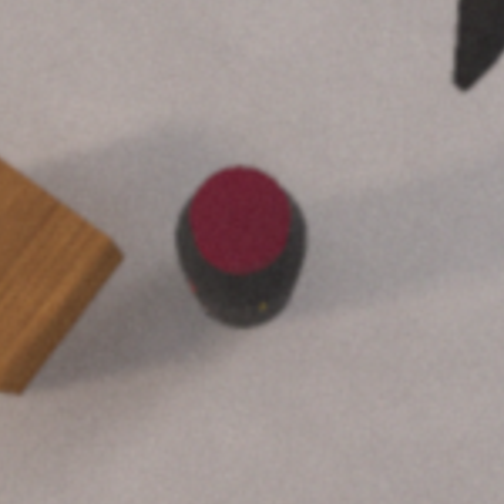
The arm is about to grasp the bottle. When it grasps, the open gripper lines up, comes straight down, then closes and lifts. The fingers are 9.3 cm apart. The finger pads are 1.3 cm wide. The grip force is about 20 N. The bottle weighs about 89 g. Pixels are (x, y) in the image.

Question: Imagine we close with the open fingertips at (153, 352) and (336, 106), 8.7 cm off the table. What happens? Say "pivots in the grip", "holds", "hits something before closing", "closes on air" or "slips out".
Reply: holds
